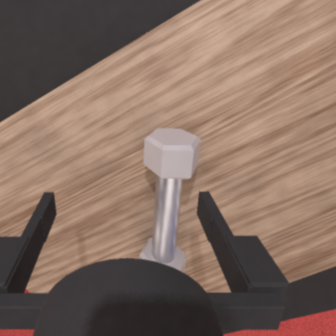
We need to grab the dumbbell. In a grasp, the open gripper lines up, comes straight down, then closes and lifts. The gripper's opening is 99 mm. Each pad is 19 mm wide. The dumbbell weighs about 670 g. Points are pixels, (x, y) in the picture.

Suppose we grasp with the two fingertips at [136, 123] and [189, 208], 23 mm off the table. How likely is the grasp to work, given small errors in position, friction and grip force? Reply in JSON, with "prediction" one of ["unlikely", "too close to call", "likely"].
{"prediction": "unlikely"}
